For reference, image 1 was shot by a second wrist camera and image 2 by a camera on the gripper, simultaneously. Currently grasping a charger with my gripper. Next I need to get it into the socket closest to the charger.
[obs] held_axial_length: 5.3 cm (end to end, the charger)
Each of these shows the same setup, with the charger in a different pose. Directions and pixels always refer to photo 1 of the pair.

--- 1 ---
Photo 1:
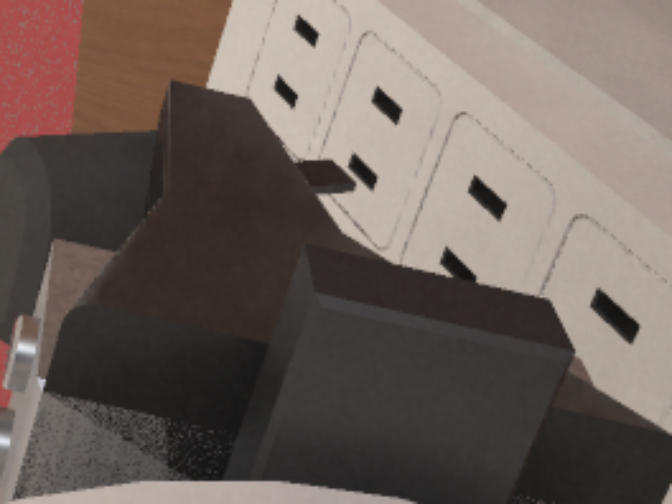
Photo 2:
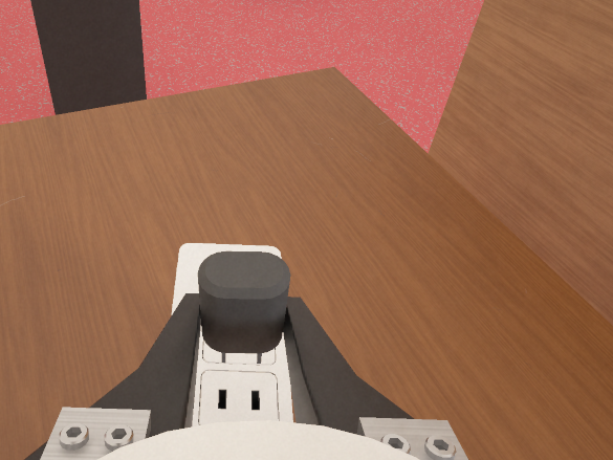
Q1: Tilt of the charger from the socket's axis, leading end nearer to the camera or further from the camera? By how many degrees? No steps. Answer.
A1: 2 degrees further

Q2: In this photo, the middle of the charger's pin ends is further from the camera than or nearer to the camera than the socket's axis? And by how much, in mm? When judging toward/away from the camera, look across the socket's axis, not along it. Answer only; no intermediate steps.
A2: 5.2 mm further

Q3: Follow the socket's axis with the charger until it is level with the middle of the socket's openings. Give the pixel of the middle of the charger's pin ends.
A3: x=447, y=212

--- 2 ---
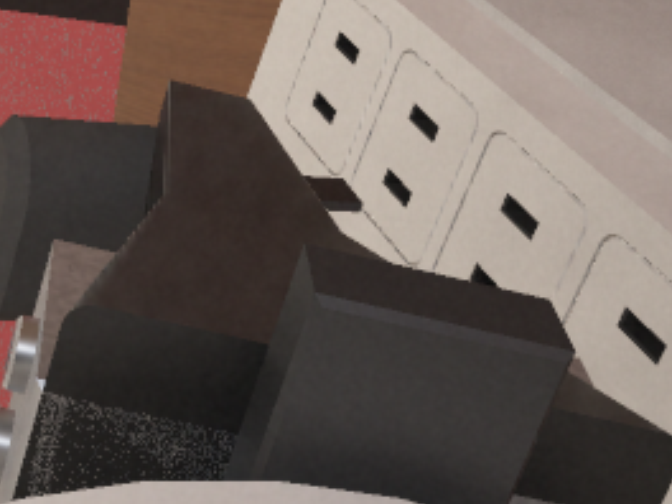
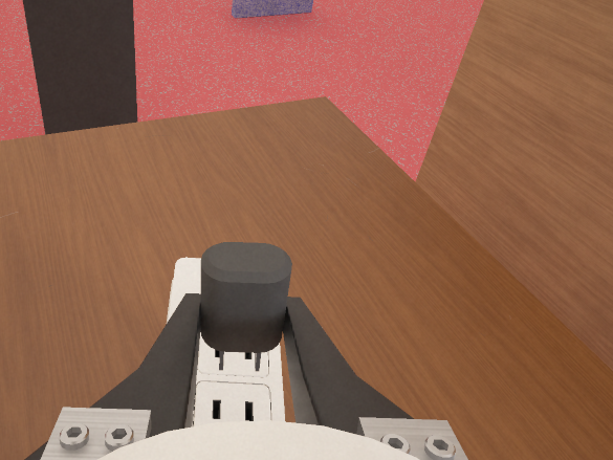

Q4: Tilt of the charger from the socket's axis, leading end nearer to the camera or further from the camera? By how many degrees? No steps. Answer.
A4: 3 degrees nearer

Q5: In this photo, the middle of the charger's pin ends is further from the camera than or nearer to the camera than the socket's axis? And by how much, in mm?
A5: 1.9 mm further

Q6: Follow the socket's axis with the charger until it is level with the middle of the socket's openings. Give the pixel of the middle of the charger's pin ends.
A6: x=494, y=243

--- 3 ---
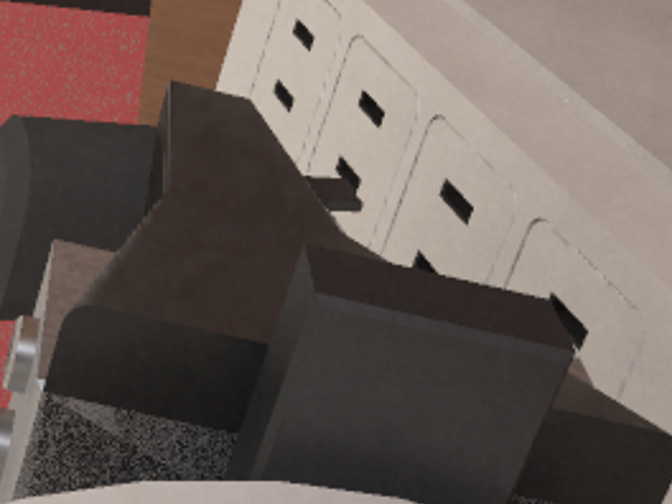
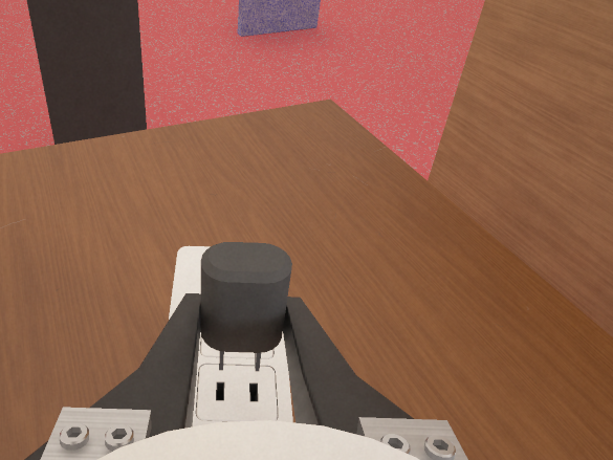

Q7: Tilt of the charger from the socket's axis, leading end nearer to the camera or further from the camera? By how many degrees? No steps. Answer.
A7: 0 degrees

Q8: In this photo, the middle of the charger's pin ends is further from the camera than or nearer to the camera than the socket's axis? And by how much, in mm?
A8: 0.0 mm

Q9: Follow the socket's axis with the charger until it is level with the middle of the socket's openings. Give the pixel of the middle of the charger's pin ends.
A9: x=441, y=237

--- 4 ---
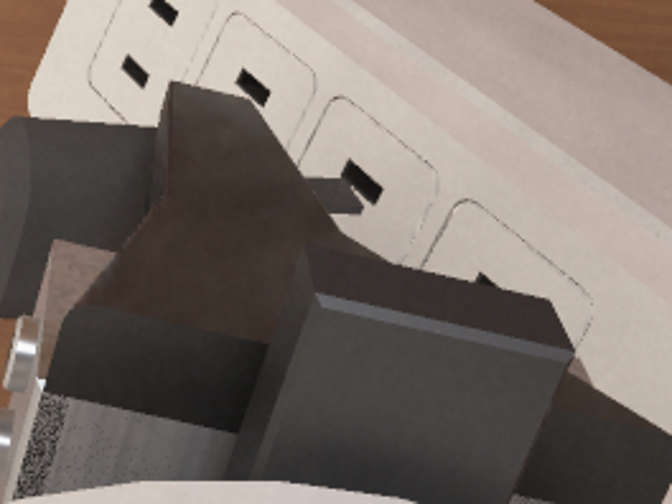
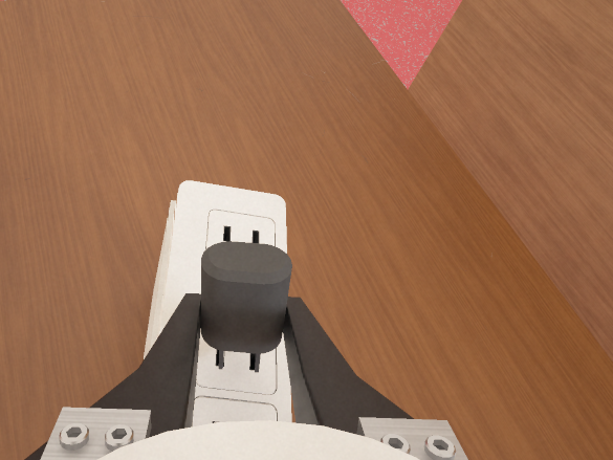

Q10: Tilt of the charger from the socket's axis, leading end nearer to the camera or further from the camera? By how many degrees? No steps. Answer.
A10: 18 degrees nearer

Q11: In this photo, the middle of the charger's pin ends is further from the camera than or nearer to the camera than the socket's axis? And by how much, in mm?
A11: 3.1 mm nearer

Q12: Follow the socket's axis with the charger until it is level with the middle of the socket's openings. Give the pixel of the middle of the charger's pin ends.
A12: x=358, y=234

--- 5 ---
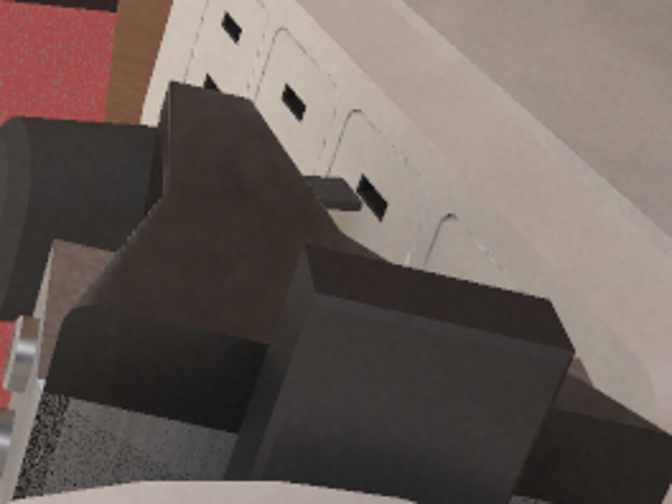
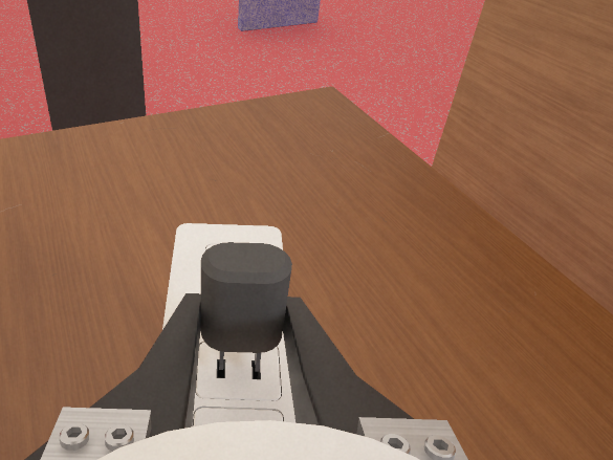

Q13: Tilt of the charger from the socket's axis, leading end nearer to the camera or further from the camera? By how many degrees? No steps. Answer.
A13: 0 degrees

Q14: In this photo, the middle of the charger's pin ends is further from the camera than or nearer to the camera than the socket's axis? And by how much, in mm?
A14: 0.3 mm further

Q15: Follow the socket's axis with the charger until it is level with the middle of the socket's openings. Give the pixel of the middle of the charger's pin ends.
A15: x=357, y=233

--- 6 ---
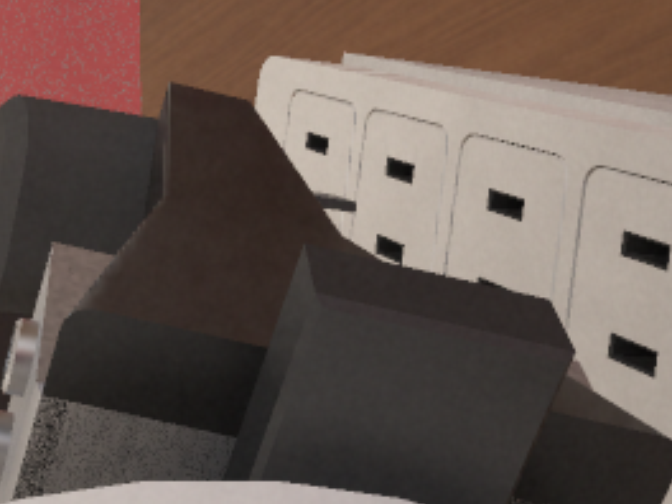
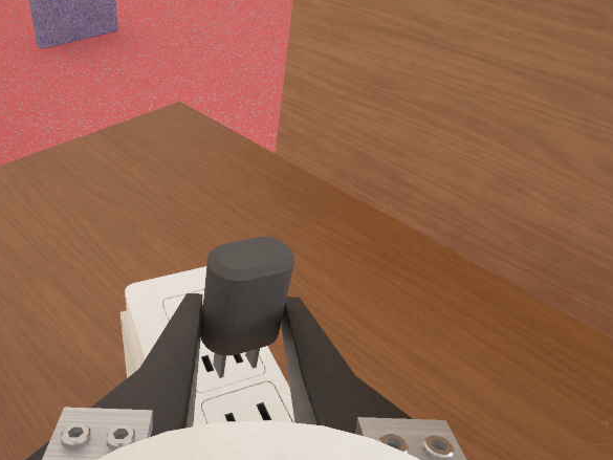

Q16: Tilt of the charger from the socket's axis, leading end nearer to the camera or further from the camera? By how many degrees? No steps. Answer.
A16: 1 degree nearer

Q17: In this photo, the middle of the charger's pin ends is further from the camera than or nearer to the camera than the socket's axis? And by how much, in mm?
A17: 9.1 mm further

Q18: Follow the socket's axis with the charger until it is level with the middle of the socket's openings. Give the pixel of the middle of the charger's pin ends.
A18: x=460, y=257
